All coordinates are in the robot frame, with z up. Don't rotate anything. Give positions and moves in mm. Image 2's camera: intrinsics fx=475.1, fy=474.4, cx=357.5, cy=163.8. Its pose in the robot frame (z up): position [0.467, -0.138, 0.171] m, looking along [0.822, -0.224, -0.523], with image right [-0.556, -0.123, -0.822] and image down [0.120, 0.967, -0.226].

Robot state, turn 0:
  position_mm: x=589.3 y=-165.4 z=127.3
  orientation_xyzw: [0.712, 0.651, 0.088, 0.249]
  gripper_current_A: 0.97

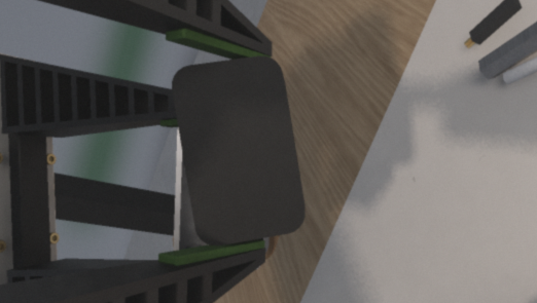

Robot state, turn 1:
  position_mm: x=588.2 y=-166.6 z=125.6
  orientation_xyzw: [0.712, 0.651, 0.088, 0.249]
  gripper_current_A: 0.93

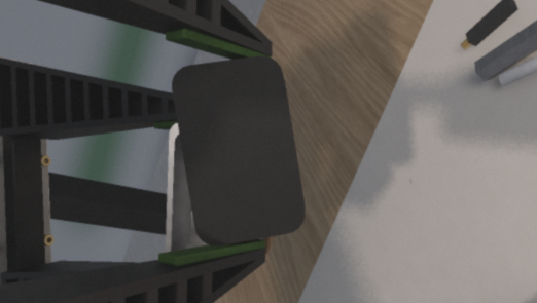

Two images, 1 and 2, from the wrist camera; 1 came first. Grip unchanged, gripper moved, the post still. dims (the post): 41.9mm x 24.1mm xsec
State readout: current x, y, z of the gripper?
x=588.2 y=-166.6 z=125.6
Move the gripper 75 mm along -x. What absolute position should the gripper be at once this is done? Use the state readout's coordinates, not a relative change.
x=513.2 y=-166.6 z=125.6
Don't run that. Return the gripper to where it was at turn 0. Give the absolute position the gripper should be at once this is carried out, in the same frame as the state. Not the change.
x=589.3 y=-165.4 z=127.3
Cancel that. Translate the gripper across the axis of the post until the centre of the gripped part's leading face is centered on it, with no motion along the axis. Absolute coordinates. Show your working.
Now at x=588.2 y=-166.6 z=125.6
Move by x=5.8 y=14.0 z=5.1
x: 588.2 + 5.8 = 594.0
y: -166.6 + 14.0 = -152.6
z: 125.6 + 5.1 = 130.7
=> x=594.0 y=-152.6 z=130.7
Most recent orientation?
[0.712, 0.651, 0.088, 0.249]
